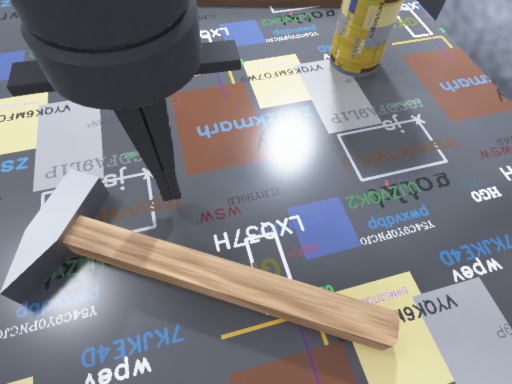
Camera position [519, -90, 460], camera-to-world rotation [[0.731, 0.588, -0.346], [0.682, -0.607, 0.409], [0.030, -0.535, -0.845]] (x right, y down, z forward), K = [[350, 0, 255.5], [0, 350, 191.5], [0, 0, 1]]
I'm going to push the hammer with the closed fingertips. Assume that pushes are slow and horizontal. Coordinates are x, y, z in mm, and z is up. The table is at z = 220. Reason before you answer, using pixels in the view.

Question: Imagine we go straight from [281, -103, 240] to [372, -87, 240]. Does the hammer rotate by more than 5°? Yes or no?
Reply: Center of mass: [83, 230]
Path: [4, 171] to [91, 234]
The line of the push goes through the center of mass.
That leaves almost no lever to turn it.
Answer: No
